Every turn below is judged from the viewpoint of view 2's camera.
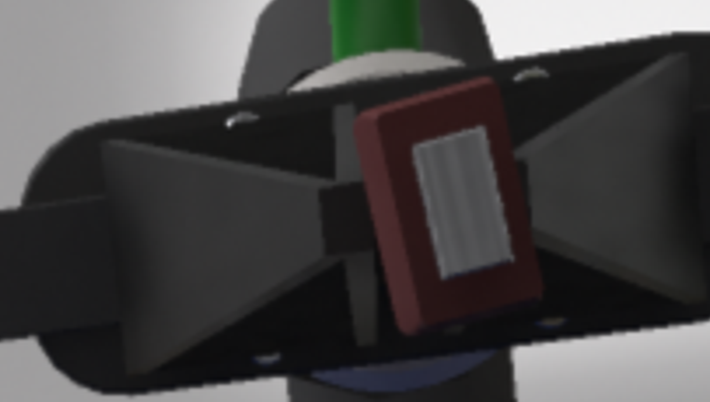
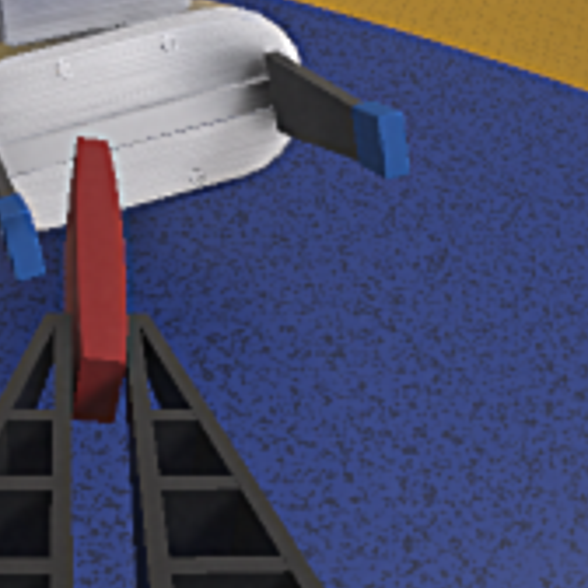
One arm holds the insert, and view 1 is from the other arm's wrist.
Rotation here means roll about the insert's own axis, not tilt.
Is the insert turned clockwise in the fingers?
Yes
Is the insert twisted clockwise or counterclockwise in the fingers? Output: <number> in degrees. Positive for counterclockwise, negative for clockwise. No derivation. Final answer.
-7
